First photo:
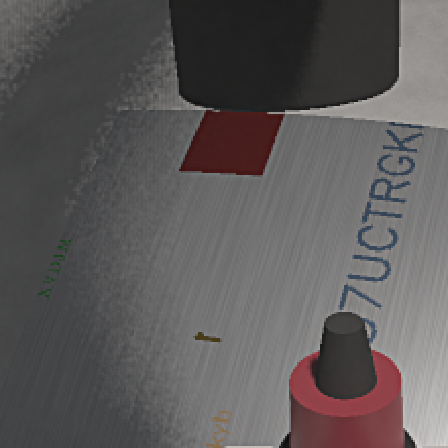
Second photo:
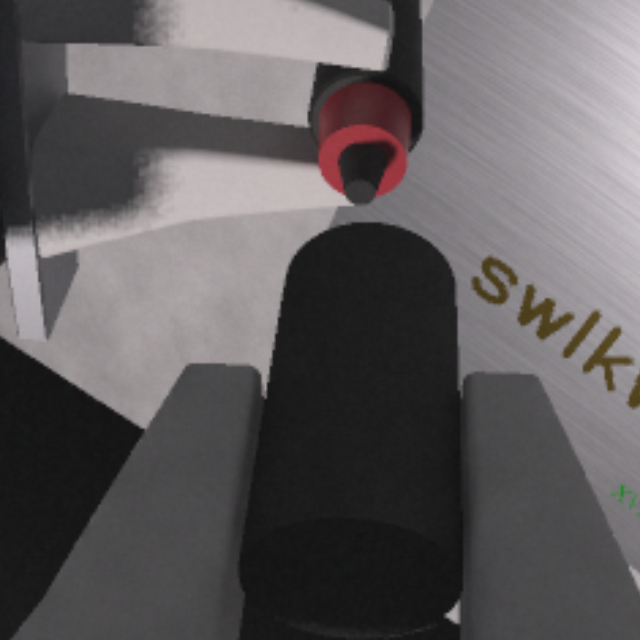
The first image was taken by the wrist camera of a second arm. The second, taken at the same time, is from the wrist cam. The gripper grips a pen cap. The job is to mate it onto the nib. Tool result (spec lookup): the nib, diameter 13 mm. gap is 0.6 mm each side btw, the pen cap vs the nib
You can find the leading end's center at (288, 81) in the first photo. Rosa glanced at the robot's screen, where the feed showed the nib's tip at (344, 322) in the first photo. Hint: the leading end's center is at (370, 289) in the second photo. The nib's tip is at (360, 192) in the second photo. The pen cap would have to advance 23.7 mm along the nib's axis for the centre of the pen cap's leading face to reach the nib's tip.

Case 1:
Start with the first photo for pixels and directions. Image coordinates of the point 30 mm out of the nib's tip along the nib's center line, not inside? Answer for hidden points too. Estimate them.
(337, 9)
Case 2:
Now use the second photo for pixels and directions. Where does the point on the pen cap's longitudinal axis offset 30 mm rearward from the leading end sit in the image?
(354, 522)
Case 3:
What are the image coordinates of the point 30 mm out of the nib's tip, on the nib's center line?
(347, 357)
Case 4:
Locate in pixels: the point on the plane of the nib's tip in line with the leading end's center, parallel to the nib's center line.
(377, 167)
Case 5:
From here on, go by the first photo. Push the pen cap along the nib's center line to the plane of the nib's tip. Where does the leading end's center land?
(302, 313)
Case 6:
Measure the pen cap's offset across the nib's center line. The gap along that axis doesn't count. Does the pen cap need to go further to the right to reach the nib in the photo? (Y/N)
Y
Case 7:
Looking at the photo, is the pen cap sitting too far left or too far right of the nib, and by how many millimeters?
Too far left, 4 mm
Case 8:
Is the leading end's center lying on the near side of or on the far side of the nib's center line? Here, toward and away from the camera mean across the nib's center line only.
far side
